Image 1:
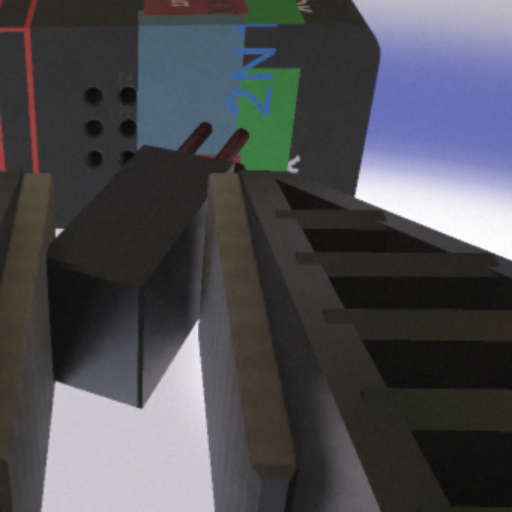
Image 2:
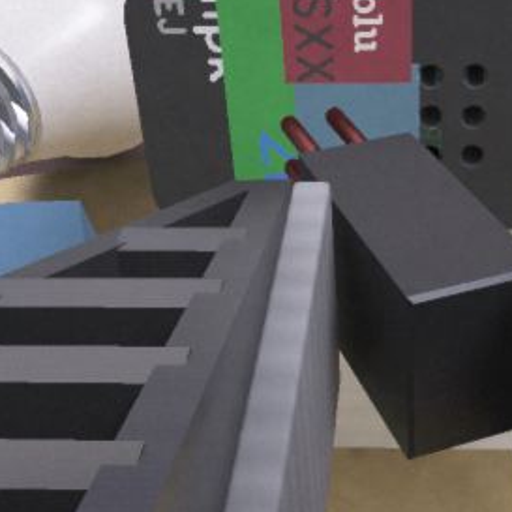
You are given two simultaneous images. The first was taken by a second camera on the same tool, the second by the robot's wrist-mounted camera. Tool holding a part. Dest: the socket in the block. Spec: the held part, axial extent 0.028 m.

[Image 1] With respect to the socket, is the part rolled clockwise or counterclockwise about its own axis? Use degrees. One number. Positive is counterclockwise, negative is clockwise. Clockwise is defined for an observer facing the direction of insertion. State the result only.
0
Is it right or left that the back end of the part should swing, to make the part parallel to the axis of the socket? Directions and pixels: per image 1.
right
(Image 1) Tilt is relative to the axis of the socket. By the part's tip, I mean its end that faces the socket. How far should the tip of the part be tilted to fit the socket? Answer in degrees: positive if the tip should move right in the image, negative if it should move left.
-24°
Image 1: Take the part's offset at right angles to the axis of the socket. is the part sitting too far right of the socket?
yes
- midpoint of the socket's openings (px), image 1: (111, 128)
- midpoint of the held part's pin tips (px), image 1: (221, 165)
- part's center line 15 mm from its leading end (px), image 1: (160, 245)
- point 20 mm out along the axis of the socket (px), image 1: (106, 231)
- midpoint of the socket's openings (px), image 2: (451, 117)
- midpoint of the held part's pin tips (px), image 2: (314, 162)
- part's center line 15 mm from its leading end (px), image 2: (387, 257)
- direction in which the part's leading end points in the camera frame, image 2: [-0.35, -0.54, 0.77]
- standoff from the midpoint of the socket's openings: 8.1 mm
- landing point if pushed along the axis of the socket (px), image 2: (322, 117)
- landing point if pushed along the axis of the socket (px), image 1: (214, 128)
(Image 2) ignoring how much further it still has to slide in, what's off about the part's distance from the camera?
it's too far
